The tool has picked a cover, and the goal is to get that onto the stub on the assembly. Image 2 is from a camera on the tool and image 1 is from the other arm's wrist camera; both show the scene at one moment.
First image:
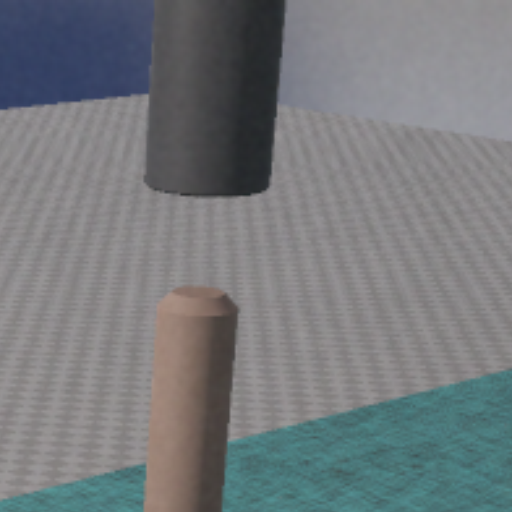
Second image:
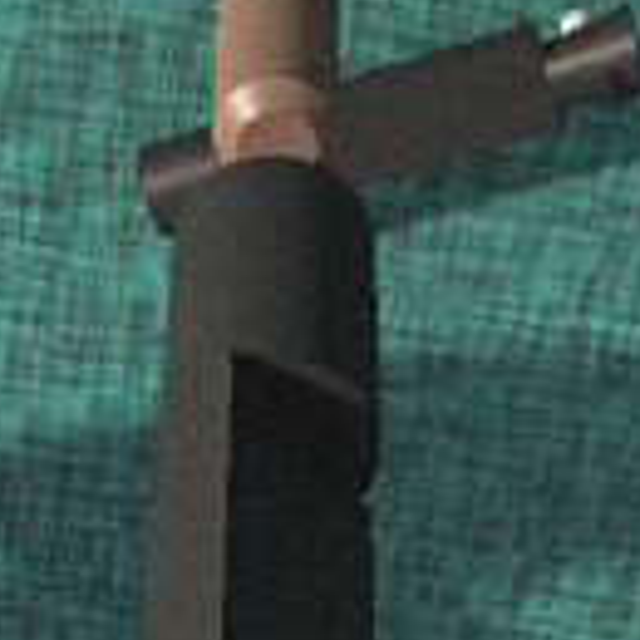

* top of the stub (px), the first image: (198, 292)
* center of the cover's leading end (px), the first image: (206, 186)
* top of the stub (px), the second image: (276, 147)
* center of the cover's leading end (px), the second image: (274, 242)
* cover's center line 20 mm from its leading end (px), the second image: (271, 425)
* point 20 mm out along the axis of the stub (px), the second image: (273, 313)
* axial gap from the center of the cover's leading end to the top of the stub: 11.8 mm
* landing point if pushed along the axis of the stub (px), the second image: (276, 147)
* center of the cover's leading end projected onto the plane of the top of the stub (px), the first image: (198, 292)
